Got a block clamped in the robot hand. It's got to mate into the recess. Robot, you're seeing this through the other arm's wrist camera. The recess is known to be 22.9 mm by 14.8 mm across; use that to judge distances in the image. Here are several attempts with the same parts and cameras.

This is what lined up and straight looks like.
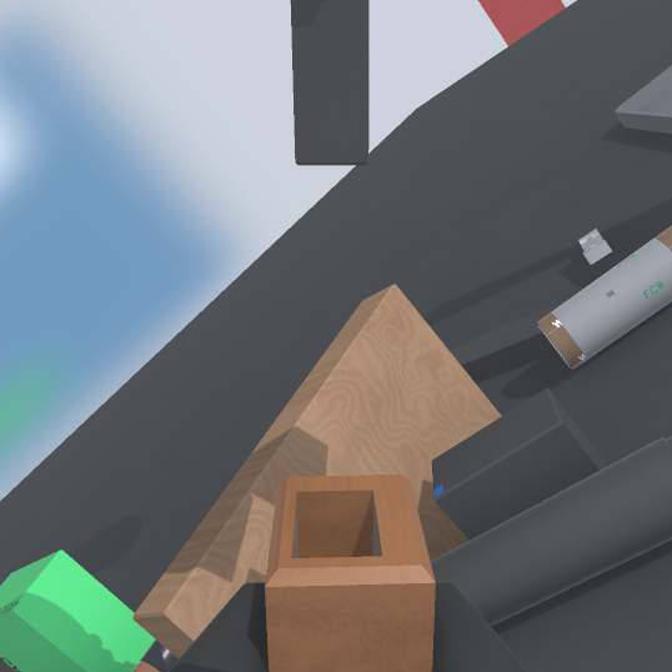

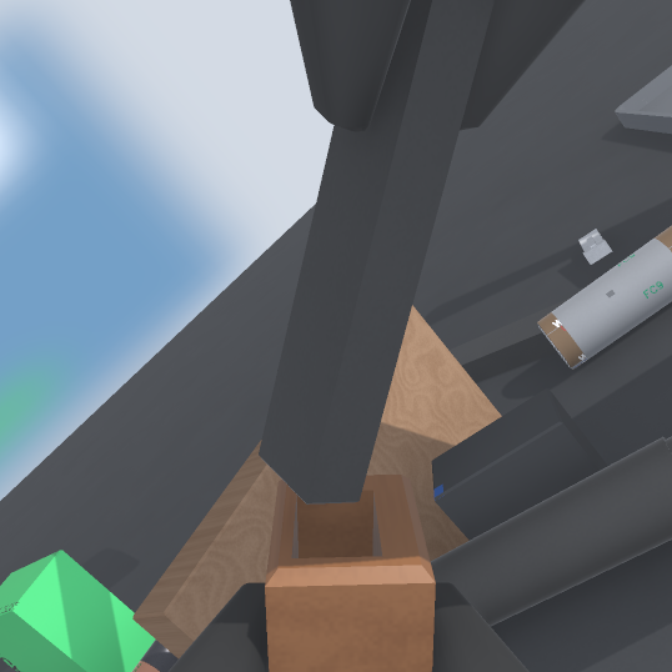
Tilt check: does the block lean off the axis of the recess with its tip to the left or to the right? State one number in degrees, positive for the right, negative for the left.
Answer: -14
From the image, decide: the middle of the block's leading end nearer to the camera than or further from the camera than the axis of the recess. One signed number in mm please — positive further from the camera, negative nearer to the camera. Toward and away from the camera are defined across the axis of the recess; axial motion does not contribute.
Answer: -2.0
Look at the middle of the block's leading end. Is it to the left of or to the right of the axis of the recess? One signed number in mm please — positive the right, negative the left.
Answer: -5.0
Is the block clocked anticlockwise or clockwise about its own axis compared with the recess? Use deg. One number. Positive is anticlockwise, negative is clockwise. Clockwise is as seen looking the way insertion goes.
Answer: 29
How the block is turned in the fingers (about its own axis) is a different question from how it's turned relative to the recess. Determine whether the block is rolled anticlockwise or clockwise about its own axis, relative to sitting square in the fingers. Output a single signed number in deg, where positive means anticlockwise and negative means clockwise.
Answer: 0
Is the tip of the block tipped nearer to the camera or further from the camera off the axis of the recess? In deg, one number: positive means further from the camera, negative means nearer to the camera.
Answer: -4
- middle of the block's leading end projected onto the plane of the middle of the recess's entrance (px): (307, 527)
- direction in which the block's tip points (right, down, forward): [-0.24, 0.94, 0.23]

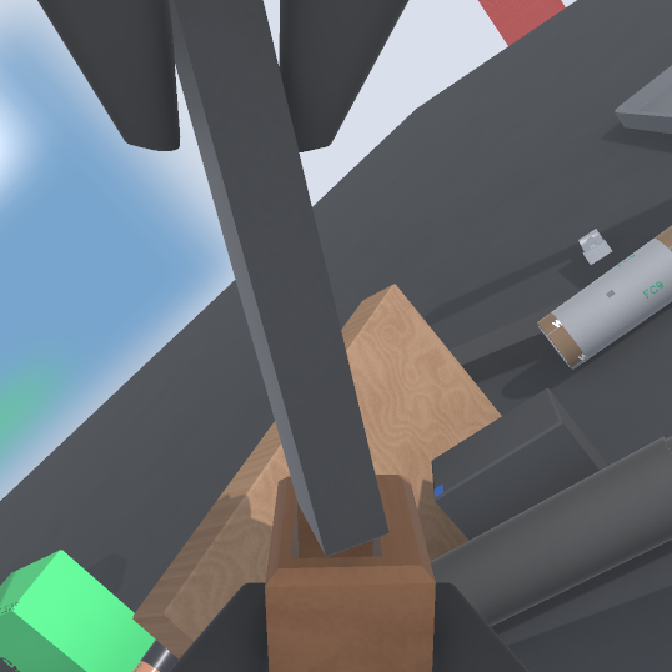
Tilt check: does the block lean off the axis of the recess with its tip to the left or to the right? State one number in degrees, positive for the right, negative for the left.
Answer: 12
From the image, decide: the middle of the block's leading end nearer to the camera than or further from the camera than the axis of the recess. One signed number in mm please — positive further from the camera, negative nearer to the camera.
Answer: -10.4
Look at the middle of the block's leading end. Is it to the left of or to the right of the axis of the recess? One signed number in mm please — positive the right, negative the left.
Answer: 0.9
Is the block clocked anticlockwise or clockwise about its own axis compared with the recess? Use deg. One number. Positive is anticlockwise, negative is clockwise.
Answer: 15
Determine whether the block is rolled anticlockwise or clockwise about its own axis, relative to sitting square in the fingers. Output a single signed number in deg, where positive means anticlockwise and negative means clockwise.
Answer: 7
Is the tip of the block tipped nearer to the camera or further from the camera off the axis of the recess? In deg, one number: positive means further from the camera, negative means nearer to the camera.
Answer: 0
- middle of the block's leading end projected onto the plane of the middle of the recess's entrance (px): (341, 553)
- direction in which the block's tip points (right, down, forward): [0.22, 0.92, 0.32]

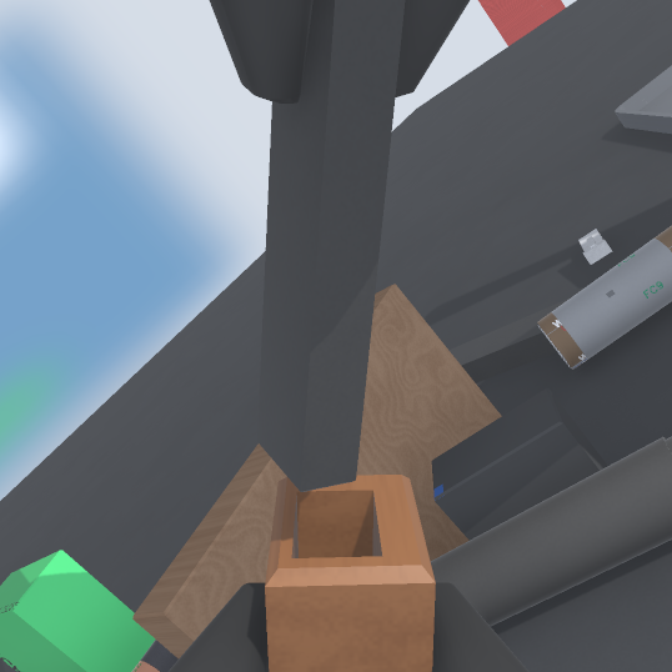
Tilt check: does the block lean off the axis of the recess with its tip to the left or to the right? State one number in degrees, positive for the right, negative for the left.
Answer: -5
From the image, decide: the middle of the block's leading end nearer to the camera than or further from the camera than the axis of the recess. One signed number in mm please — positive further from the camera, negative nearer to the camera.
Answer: 0.3
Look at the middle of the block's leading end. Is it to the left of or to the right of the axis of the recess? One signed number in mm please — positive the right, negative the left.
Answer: -5.3
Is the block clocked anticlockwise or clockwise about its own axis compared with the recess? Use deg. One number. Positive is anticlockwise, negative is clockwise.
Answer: 27
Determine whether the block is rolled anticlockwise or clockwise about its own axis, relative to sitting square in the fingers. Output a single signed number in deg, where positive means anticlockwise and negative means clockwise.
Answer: -1
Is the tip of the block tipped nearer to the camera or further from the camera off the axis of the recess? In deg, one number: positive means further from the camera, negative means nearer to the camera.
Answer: 3
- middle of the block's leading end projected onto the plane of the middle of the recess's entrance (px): (306, 521)
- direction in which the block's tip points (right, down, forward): [-0.09, 0.93, 0.37]

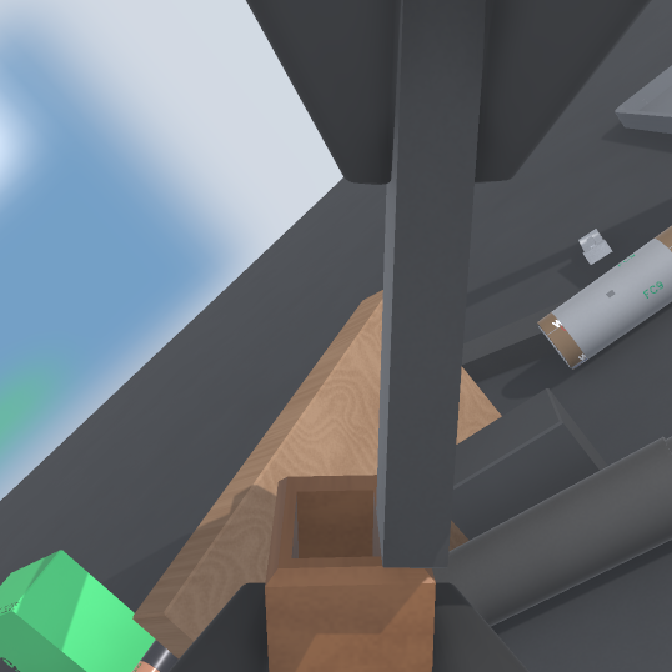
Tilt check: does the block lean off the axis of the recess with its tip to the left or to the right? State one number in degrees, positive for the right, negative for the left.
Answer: -1
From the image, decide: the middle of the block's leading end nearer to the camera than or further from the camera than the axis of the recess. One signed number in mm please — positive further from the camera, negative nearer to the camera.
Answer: -6.5
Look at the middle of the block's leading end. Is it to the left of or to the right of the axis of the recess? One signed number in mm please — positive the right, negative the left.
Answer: 12.7
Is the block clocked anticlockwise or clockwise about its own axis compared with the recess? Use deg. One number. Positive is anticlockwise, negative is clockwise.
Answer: -1
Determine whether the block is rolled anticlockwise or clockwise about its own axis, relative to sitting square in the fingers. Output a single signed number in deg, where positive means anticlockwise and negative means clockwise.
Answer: 0
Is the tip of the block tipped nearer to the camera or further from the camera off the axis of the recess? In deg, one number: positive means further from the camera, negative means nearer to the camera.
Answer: 0
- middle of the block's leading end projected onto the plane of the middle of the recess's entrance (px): (409, 542)
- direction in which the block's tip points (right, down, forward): [-0.02, 0.95, 0.32]

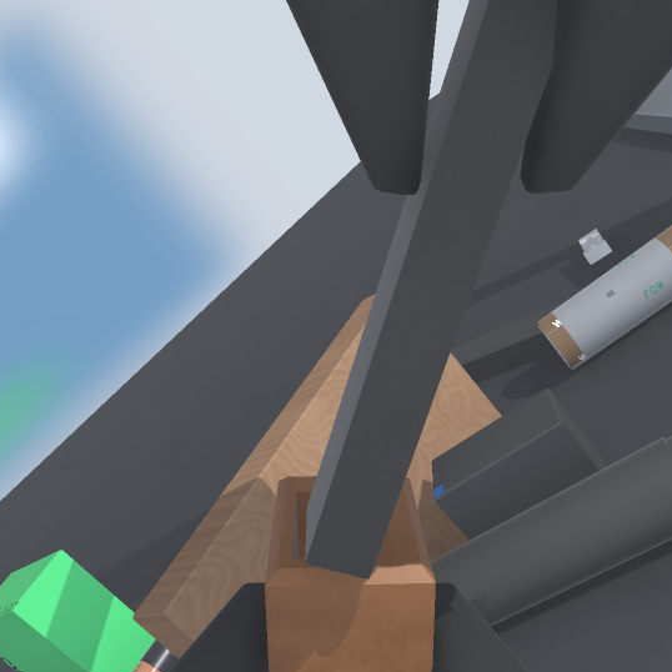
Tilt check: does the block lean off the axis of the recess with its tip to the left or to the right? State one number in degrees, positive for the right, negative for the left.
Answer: -17
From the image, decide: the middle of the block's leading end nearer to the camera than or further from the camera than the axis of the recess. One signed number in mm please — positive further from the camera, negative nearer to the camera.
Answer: -10.1
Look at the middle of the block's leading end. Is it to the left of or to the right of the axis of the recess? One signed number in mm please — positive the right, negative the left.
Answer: -0.2
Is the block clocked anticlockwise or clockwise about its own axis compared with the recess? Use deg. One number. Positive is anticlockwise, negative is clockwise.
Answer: 0
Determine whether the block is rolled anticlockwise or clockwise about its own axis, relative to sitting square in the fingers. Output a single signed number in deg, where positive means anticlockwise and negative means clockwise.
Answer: 0
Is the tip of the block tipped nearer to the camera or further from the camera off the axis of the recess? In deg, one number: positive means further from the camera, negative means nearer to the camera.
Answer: -2
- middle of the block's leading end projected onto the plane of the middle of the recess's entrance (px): (335, 552)
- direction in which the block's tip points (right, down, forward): [-0.29, 0.92, 0.26]

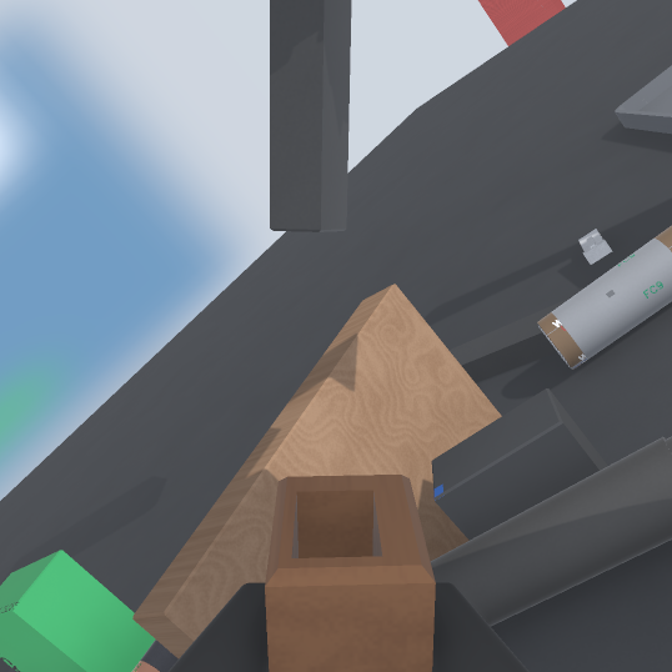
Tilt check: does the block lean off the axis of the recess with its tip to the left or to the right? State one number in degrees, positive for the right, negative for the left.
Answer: -2
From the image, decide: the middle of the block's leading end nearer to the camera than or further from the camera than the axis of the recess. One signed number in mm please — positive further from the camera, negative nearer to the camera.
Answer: 34.0
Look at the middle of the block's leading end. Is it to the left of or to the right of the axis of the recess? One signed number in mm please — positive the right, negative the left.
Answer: -3.9
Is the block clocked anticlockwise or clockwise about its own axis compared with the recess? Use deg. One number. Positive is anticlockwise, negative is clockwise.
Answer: -17
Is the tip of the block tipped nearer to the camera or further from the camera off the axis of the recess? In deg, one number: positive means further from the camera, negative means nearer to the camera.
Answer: -6
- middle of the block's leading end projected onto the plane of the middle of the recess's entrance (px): (315, 443)
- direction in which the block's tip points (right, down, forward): [-0.02, 0.98, 0.21]

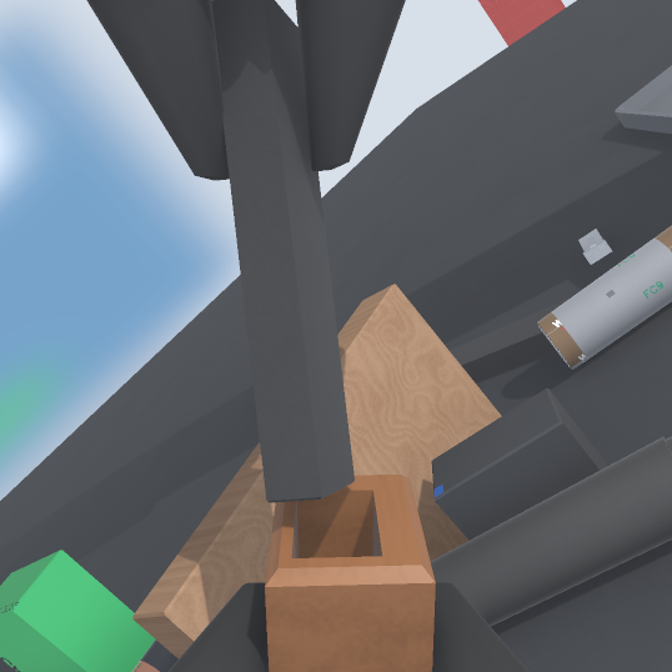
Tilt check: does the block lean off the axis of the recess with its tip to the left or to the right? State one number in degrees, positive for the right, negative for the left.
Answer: 6
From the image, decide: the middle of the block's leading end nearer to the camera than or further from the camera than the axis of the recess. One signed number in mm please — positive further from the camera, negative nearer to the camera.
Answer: 4.1
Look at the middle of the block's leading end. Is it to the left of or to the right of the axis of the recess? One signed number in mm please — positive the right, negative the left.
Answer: -4.0
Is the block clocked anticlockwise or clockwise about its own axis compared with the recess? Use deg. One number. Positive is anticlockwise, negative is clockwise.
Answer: -19
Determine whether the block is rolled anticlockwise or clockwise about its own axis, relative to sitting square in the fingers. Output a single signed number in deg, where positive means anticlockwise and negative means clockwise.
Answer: -23
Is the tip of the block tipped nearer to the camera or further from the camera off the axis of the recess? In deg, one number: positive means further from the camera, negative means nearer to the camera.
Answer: -20
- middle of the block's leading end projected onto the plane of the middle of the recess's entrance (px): (313, 510)
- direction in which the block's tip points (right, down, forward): [0.12, 0.99, -0.03]
